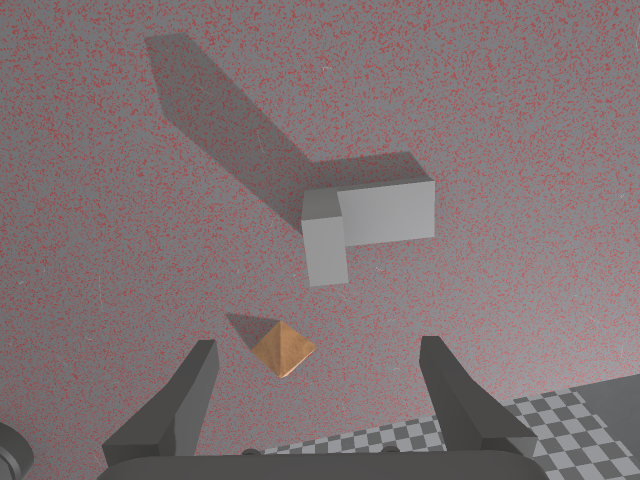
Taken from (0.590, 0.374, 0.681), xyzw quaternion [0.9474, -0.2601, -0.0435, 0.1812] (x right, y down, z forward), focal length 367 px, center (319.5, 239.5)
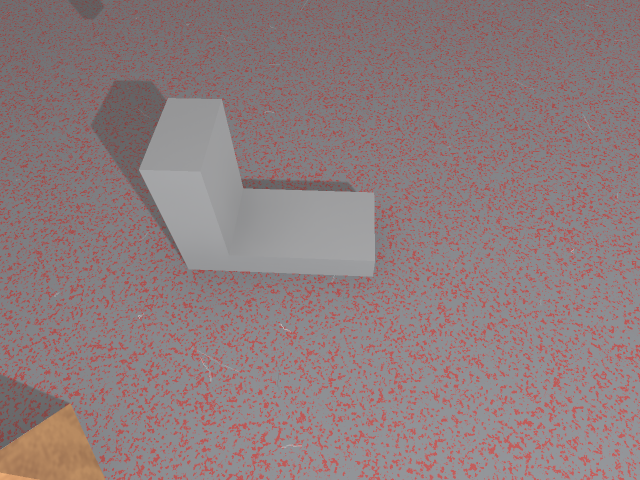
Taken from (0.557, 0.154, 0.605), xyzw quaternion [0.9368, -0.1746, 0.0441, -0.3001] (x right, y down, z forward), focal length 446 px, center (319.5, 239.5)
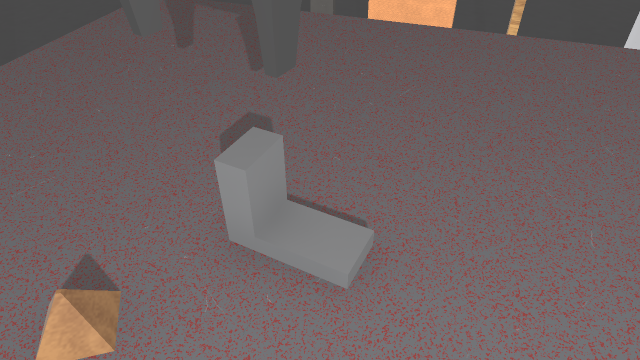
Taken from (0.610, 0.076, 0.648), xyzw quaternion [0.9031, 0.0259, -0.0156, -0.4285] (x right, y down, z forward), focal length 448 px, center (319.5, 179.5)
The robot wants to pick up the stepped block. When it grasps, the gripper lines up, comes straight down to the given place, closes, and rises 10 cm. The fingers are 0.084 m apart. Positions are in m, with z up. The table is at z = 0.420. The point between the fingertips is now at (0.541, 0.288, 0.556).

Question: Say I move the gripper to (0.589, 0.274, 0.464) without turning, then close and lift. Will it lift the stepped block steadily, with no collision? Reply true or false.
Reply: false
